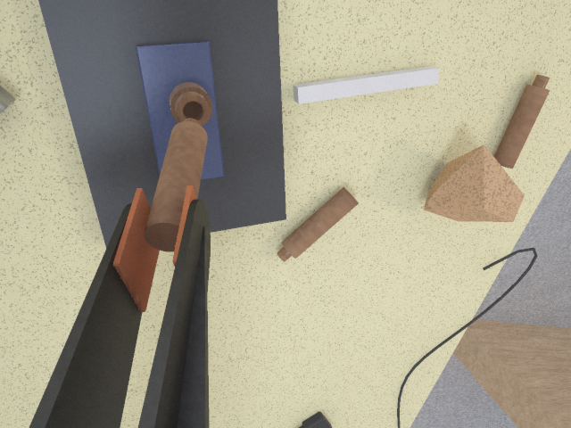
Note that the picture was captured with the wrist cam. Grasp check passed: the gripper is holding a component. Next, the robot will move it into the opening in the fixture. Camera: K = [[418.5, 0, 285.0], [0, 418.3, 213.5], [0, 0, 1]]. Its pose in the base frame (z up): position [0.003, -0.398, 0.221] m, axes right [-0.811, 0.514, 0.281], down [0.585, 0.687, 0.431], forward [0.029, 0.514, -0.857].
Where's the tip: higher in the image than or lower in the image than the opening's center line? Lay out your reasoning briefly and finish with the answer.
Tip at (191,126), opening at (193,111)
Gap along the axis ≈ 17.1 mm
Pushed straight in, it lands at (188,116)
Its miss has a component of 4.0 px toward the bottom of the picture
Scale that way ≈ 2.32 px/mm
Offset = 4.0 / 2.32 = 1.7 mm
So: lower
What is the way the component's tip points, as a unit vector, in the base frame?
[-0.38, -0.16, -0.91]
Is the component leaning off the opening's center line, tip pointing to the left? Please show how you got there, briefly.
Tip at (191,126)
50 mm back along its center line: (171,217)
If it were straight, that would be at (206,168)
The difference has a component of 39.6 px to the left
At about 3.34 px/mm, that's 39.6 / 3.34 = 11.9 mm
Its back end leans asin(11.9 / 50) = 14° that way, so its tip points to the right
So: no
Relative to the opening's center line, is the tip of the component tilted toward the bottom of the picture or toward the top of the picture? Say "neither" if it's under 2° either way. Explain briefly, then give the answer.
Tip at (191,126)
50 mm back along its center line: (171,217)
If it were straight, that would be at (206,168)
The difference has a component of 50.9 px toward the bottom of the picture
At about 3.0 px/mm, that's 50.9 / 3.0 = 17.0 mm
Its back end leans asin(17.0 / 50) = 20° that way, so its tip points toward the top of the picture
So: up
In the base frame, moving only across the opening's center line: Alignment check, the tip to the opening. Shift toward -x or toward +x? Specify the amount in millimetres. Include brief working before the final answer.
Move to the right ≈ 2.4 mm, along [-0.84, 0.54, 0.00]
Move toward the bottom of the picture ≈ -1.7 mm, along [0.54, 0.84, 0.00]
x: 2.4 × -0.84 + -1.7 × 0.54 = -2.9 mm
So: -x, 2.9 mm
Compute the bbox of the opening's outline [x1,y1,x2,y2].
[183, 101, 203, 121]
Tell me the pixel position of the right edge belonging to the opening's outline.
(203,111)
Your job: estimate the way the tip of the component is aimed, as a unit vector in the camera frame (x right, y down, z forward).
[-0.03, -0.73, 0.69]
